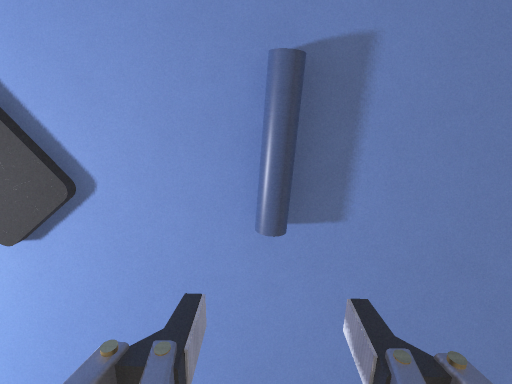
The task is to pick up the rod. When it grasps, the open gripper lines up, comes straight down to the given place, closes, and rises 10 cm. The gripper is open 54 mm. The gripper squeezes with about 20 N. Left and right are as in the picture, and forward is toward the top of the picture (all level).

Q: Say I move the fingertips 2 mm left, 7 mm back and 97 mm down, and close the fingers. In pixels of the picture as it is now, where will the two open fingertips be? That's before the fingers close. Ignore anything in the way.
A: (229, 226) and (302, 229)

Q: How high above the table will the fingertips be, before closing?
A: 8 mm

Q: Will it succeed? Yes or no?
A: Yes
